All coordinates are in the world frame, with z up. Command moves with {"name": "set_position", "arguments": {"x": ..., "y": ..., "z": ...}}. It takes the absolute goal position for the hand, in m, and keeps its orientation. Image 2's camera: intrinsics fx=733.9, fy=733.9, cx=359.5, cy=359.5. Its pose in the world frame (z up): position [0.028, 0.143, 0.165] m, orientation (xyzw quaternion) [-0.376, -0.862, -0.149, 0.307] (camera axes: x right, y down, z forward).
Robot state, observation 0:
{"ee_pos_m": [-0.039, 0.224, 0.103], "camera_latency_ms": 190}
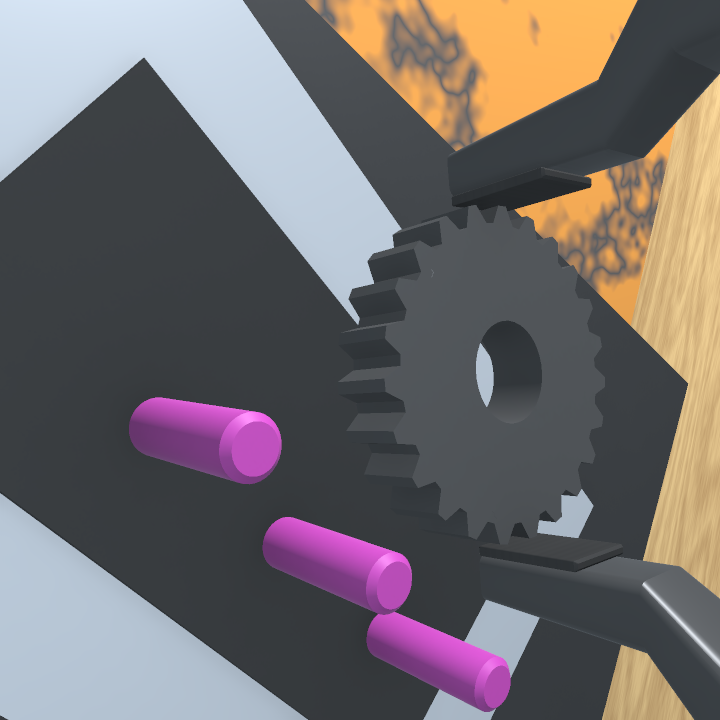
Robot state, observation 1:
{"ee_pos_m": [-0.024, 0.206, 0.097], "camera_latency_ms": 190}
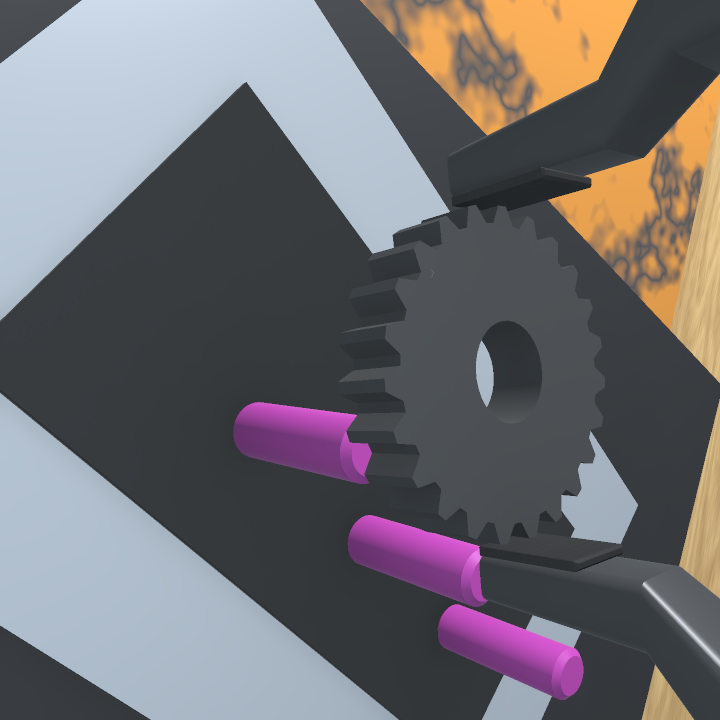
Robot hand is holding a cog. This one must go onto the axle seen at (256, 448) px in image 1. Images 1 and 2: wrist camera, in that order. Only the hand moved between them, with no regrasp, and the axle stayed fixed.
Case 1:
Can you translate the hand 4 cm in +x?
{"name": "set_position", "arguments": {"x": 0.016, "y": 0.206, "z": 0.097}}
